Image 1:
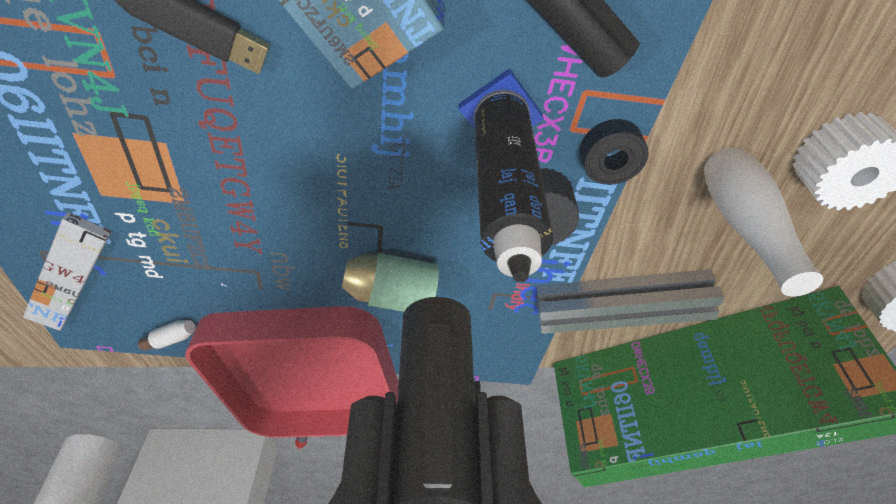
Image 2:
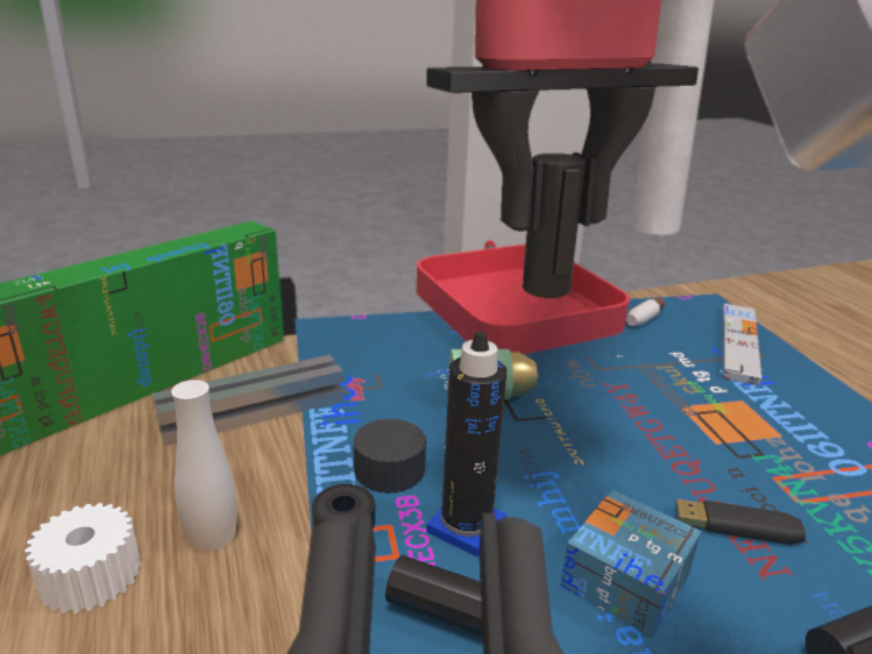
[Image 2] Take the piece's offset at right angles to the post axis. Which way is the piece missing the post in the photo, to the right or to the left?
It's missing it to the right.
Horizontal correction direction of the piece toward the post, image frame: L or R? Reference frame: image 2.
L
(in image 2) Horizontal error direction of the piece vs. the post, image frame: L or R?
R
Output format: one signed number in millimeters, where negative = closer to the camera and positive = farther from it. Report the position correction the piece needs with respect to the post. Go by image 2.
-9
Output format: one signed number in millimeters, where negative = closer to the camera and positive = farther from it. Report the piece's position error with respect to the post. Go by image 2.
9
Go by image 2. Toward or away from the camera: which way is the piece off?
Away from the camera
